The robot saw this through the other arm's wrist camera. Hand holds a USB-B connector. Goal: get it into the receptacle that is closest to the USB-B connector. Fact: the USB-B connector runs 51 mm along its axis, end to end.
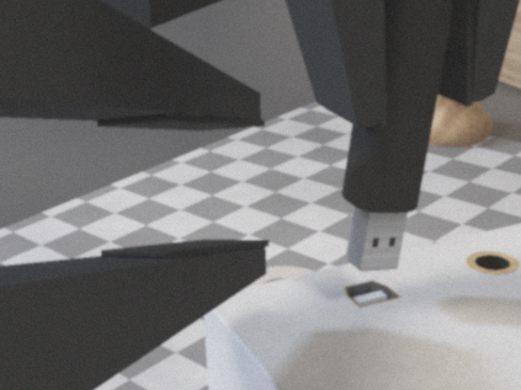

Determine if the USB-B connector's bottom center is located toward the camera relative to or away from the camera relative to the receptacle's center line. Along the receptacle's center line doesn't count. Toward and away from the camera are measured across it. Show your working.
Bottom at (368, 262), receptacle at (369, 292)
Gap along the axis ≈ 8.1 mm
Pushed straight in, it lands at (368, 301)
Its miss has a component of 8.2 px toward the camera
Scale that way ≈ 2.57 px/mm
Offset = 8.2 / 2.57 = 3.2 mm
Final answer: Toward

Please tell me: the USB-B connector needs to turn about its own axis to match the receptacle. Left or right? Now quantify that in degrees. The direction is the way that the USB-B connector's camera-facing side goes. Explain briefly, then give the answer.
Across its bottom, its midline runs from (349, 263) to (386, 261)
Matched to the receptacle, that would run from (349, 263) to (386, 261)
So it's rolled about 0°
Final answer: 0°

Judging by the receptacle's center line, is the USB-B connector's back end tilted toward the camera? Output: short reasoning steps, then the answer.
If it were straight, the USB-B connector would be seen about 63° from end-on
It's seen about 68° from end-on
Its back end leans 68 - 63 = 5° away from the camera, so its bottom points toward the camera
Final answer: No

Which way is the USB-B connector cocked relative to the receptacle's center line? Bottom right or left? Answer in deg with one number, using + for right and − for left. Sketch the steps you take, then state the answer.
Bottom at (368, 262)
30 mm back along its center line: (394, 108)
If it were straight, that would be at (369, 111)
The difference has a component of 25.7 px right
At about 5.78 px/mm, that's 25.7 / 5.78 = 4.4 mm
Its back end leans asin(4.4 / 30) = 8° that way, so its bottom points left
Final answer: -8

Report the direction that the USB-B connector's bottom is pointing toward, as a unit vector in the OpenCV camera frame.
[-0.09, 0.96, 0.28]
